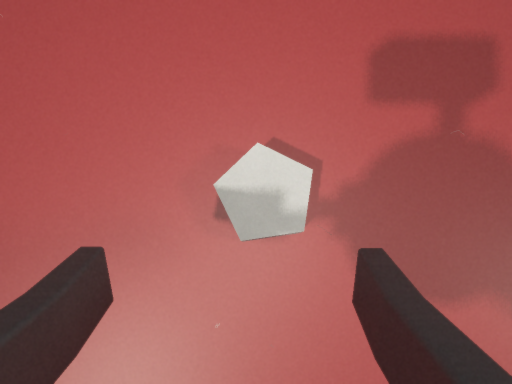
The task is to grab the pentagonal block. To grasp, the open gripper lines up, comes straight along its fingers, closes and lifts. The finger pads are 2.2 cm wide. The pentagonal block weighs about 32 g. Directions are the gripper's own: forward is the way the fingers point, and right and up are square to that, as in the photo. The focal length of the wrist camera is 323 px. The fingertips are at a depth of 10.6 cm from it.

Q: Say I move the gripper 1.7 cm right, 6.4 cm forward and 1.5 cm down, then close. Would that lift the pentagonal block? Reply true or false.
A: true

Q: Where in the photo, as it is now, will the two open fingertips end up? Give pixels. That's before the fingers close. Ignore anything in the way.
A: (199, 229) and (352, 229)

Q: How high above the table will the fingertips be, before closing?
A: 1.1 cm
